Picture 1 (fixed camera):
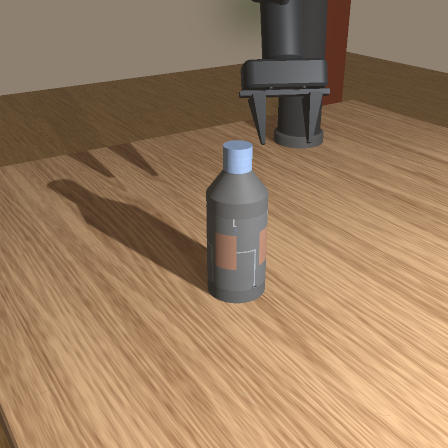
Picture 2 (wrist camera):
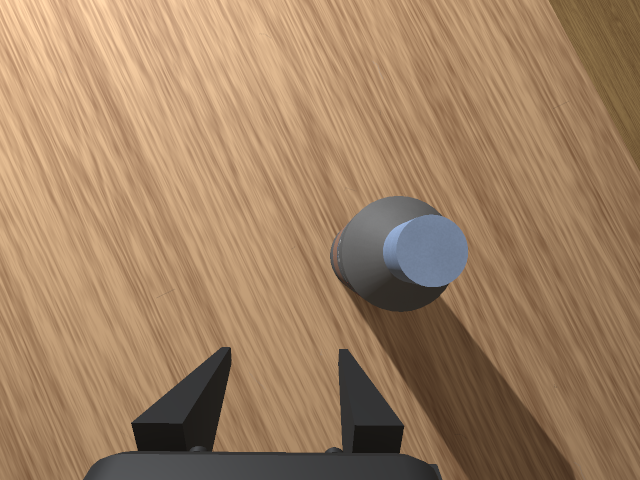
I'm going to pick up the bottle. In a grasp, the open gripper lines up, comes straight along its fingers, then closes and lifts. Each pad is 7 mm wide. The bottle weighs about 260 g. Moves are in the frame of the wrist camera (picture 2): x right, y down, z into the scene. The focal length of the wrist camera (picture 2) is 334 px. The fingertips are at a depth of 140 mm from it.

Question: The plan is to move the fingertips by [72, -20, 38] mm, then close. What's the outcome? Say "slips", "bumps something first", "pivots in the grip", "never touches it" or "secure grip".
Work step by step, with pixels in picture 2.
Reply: Open fingertips: [385, 291] and [469, 293]
Their height above the table: 108 mm
Way in: a finger hits the bottle at [391, 298].
Answer: bumps something first

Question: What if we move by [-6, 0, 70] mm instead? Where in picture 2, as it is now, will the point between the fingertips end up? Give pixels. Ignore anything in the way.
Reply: [287, 316]

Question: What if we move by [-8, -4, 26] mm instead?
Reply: [273, 328]
